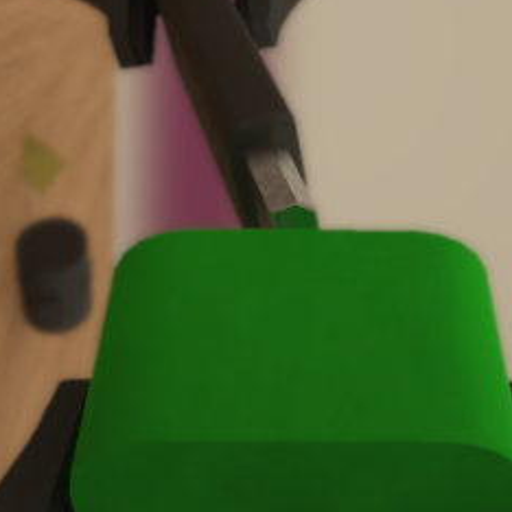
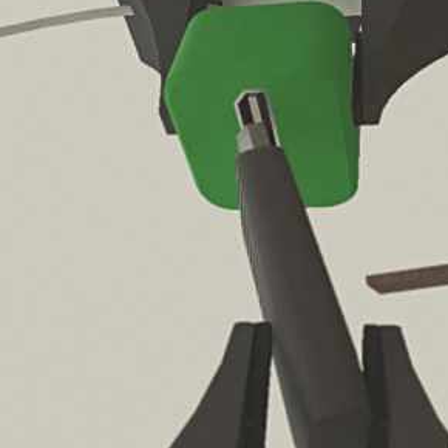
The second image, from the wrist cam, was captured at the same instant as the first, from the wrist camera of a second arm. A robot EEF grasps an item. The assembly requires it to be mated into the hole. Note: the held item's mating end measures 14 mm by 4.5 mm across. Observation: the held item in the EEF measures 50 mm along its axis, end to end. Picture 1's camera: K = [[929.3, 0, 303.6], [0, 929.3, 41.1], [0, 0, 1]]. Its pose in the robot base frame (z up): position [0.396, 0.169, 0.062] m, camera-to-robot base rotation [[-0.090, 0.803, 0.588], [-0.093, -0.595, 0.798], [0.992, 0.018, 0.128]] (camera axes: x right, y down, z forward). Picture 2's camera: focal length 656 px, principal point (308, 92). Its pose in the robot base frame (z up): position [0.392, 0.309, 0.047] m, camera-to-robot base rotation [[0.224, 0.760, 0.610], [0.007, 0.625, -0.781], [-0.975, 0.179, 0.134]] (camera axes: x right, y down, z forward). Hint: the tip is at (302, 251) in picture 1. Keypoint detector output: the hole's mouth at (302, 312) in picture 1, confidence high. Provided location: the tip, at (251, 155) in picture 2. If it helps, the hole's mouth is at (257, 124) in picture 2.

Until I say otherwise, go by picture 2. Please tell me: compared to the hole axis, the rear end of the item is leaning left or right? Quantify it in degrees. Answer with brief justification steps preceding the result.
Tip at (251, 155)
30 mm back along its center line: (294, 302)
If it were straight, that would be at (217, 316)
The difference has a component of 72.8 px right
At about 7.53 px/mm, that's 72.8 / 7.53 = 9.7 mm
Its rear end leans asin(9.7 / 30) = 19° that way, so its tip points left
Answer: 19 degrees right
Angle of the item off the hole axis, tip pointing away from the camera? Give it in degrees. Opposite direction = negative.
7
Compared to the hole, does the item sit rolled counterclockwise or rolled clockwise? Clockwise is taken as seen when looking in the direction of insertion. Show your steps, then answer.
Across its tip, its midline runs from (238, 157) to (264, 152)
Matched to the hole, that would run from (238, 159) to (264, 151)
So it's rolled about 8° clockwise
Answer: Clockwise
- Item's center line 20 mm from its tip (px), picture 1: (241, 122)
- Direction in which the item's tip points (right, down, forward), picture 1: [0.34, 0.56, -0.75]
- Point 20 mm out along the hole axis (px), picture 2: (238, 213)
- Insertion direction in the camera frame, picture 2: [0.08, -0.64, 0.76]
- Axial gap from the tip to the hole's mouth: 7.3 mm
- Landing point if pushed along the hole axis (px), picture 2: (257, 125)
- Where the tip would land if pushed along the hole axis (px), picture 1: (302, 314)
